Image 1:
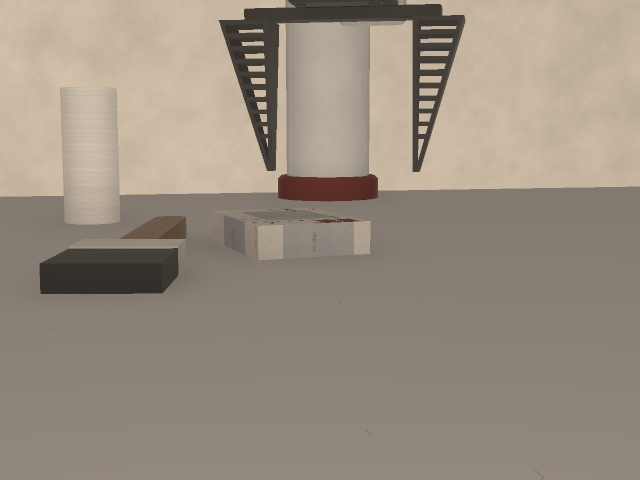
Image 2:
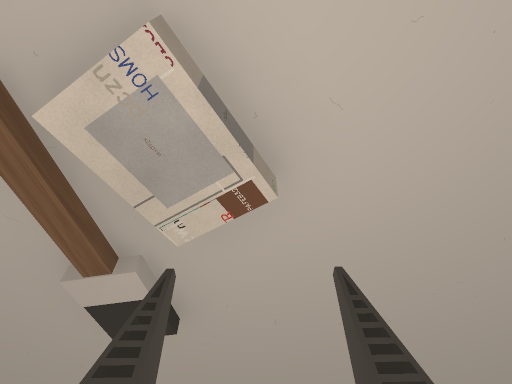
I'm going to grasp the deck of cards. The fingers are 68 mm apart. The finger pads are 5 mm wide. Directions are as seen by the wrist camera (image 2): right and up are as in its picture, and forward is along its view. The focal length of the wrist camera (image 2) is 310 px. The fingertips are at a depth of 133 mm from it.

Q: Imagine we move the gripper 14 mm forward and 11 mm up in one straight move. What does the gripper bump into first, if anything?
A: Nothing

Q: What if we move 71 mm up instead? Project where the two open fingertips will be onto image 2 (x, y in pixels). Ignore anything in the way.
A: (175, 106) and (333, 105)

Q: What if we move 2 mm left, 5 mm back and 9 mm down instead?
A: (165, 298) and (330, 296)
